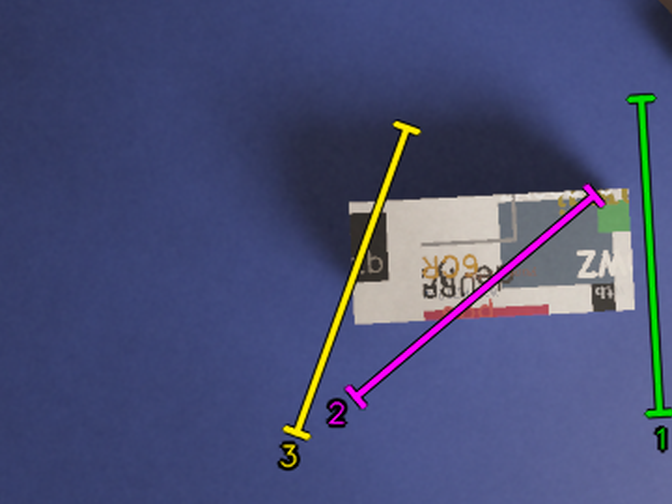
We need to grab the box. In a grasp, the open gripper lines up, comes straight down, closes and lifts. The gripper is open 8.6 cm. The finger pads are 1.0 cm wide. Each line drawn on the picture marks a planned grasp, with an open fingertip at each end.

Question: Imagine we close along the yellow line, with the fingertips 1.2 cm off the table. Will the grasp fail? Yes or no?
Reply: Yes
